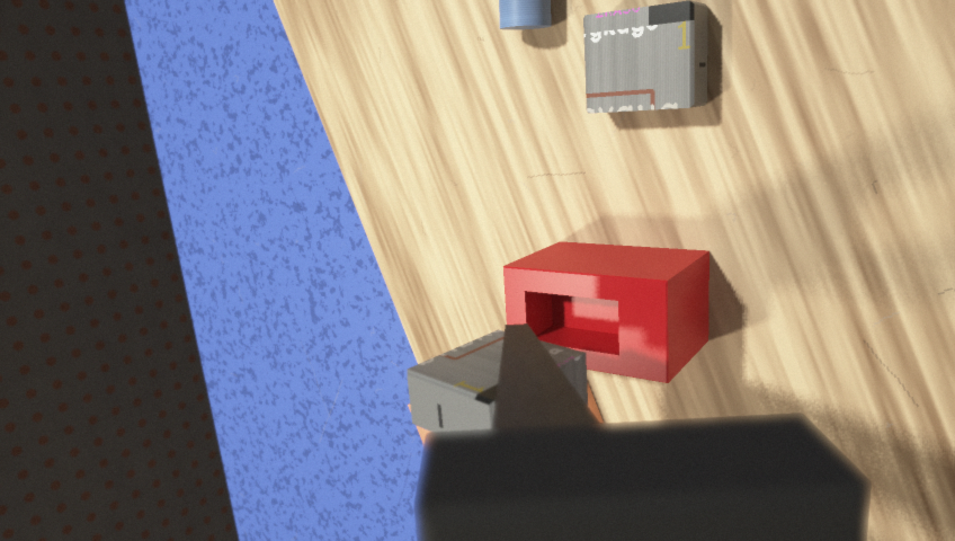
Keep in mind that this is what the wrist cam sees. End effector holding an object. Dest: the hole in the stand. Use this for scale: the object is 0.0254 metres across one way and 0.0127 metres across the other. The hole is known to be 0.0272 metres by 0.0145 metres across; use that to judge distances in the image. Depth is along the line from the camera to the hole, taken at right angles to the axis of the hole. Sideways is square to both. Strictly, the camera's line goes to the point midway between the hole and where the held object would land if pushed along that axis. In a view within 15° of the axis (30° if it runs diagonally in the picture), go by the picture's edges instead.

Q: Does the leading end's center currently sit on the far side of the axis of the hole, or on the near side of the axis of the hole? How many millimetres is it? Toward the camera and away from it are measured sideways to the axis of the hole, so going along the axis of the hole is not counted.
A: Near side, 5 mm

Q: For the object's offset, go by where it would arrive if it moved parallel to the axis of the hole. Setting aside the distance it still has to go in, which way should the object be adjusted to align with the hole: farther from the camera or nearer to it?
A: Farther

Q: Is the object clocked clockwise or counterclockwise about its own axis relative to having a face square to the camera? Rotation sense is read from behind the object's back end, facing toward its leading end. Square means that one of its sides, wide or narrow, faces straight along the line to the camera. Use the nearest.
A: Clockwise

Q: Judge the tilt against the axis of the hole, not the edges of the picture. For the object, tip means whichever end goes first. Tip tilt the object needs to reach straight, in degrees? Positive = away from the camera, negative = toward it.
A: +10°

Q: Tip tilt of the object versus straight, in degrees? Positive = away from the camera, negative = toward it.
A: -10°

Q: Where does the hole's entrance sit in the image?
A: (570, 322)

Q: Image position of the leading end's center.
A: (543, 365)

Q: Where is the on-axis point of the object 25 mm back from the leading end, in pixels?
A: (464, 406)

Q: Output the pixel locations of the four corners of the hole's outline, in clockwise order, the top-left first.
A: (524, 290), (618, 300), (619, 355), (527, 341)

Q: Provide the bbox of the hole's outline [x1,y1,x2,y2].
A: [524, 290, 619, 355]

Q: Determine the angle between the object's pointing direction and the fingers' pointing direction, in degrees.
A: 45 degrees

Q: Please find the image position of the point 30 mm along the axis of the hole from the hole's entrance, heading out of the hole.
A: (511, 360)

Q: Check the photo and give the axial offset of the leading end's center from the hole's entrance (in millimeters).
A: 28 mm

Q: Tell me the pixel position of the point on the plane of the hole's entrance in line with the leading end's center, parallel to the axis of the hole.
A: (596, 328)

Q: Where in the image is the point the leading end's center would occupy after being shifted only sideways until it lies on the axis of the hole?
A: (515, 357)
